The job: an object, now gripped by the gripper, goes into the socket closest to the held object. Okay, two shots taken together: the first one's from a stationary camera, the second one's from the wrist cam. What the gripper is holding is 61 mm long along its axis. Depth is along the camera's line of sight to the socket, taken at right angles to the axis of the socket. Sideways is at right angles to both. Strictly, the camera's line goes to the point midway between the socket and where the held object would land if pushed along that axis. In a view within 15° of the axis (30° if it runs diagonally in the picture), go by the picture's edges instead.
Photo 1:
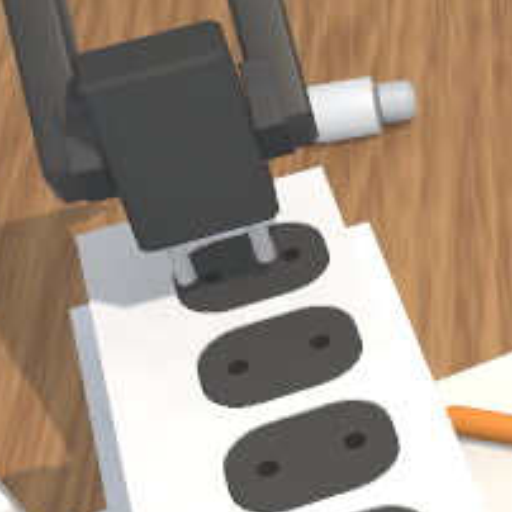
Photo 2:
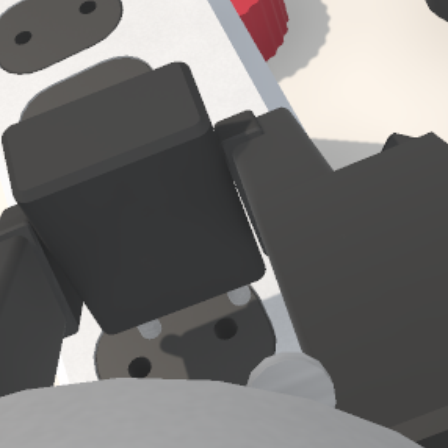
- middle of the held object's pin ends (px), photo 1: (227, 269)
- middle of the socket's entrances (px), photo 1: (251, 266)
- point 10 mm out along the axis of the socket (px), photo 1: (240, 233)
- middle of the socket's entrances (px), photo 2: (182, 348)
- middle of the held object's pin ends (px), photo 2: (196, 313)
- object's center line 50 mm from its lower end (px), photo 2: (121, 167)
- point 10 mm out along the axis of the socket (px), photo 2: (167, 325)
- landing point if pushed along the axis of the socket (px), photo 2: (201, 322)
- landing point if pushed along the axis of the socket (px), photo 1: (231, 281)
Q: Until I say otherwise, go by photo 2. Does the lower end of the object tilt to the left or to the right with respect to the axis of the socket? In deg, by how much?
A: left, 2°
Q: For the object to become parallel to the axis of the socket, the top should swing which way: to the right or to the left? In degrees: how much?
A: left, 2°
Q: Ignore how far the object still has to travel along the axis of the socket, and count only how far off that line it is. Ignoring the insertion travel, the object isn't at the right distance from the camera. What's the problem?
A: It's too far from the camera.
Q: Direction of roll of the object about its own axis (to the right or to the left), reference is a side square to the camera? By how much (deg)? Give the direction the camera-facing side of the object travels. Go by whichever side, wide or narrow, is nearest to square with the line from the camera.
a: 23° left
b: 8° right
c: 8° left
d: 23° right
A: c
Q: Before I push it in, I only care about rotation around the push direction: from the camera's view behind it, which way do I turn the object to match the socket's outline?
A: Counterclockwise
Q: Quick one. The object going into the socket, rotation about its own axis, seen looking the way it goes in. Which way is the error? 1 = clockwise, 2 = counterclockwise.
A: 1
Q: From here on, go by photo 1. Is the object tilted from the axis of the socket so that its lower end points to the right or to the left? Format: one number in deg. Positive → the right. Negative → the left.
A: +2
